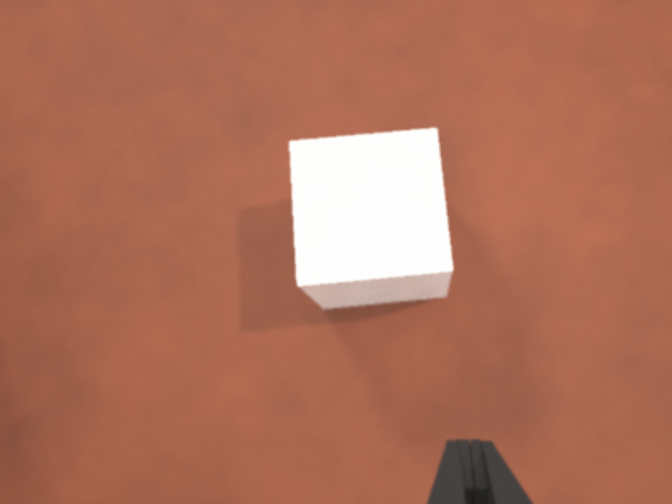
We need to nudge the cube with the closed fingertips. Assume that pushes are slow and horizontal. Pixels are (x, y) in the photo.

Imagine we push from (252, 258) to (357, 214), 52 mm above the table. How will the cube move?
It slides along with almost no turn.
